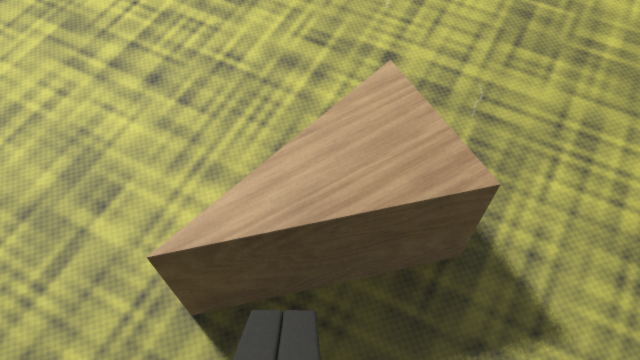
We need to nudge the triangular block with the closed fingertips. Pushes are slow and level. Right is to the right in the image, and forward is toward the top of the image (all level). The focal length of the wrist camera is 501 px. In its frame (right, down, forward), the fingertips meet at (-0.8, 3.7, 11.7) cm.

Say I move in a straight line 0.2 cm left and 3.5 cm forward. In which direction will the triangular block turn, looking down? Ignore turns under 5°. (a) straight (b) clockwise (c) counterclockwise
b

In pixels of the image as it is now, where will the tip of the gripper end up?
(282, 207)

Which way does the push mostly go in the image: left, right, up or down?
up

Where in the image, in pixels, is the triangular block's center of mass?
(349, 201)

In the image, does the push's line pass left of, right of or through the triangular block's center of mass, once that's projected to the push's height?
Left of it
